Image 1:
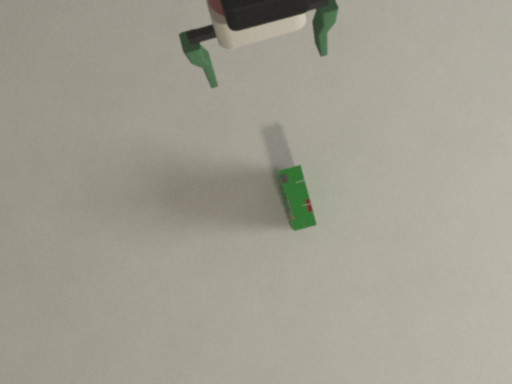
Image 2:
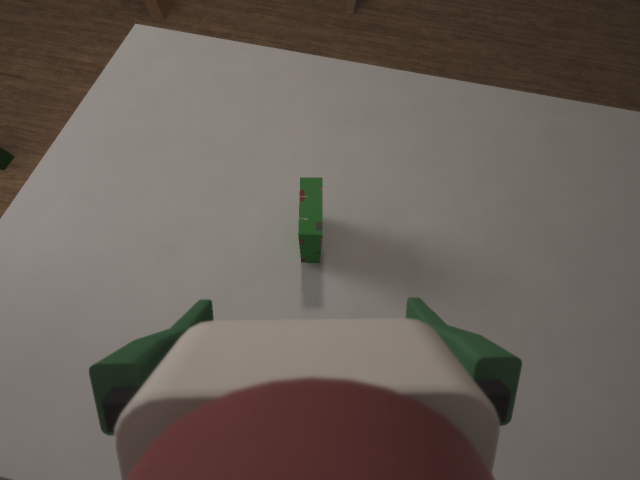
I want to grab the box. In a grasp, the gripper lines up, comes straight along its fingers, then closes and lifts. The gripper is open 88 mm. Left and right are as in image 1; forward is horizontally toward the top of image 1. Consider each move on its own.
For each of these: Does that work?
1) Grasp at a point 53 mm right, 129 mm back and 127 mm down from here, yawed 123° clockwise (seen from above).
No.
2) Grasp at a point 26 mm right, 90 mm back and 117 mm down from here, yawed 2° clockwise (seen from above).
Yes.
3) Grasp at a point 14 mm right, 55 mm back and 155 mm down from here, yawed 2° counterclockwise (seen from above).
No.
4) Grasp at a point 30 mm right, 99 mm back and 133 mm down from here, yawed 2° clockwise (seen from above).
Yes.
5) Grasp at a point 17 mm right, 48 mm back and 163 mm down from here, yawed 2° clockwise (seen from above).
No.
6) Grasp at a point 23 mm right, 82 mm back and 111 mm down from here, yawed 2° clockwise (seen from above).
Yes.
